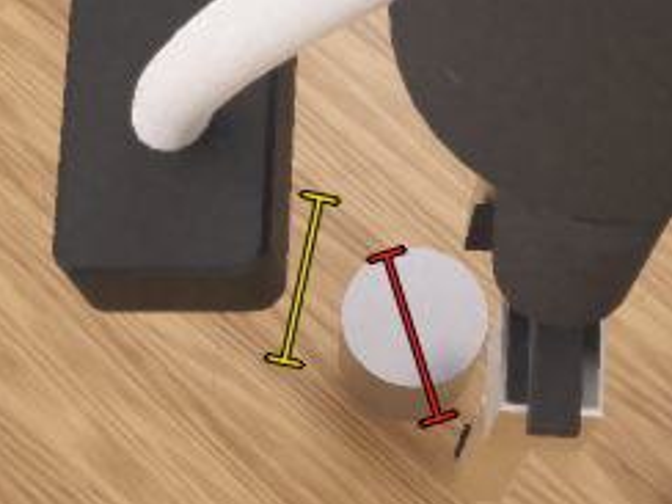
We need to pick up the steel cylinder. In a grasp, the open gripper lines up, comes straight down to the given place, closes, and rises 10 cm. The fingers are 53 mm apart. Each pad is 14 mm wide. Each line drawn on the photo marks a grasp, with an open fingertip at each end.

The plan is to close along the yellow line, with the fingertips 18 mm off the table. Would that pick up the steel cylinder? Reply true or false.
false
